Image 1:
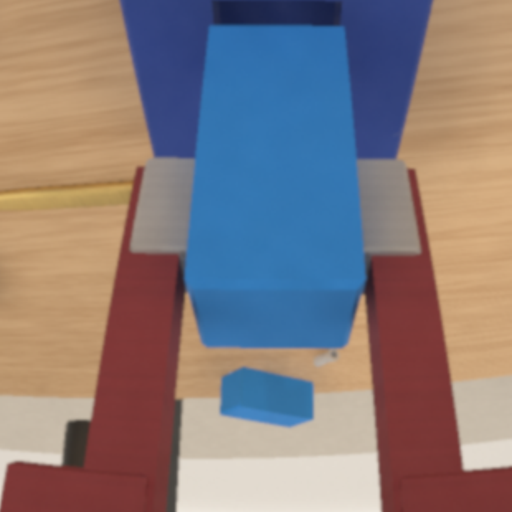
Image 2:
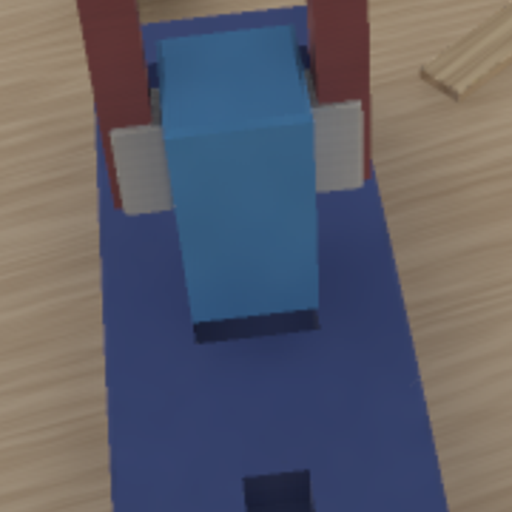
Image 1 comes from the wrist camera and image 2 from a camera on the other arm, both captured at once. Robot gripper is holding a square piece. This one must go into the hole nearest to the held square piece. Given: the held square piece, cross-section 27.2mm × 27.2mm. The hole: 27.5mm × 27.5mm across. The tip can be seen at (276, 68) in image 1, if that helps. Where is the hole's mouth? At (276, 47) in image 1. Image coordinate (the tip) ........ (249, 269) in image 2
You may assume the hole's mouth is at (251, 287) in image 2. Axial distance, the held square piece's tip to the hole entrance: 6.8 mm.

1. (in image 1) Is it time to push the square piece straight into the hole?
Yes. It's lined up and straight, so push it straight in.
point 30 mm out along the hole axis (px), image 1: (275, 153)
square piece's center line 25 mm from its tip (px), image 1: (275, 160)
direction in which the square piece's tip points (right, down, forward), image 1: [0.00, -0.80, 0.59]
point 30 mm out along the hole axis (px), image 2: (242, 199)
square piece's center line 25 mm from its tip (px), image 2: (242, 194)
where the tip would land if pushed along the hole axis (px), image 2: (251, 288)
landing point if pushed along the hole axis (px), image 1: (276, 47)
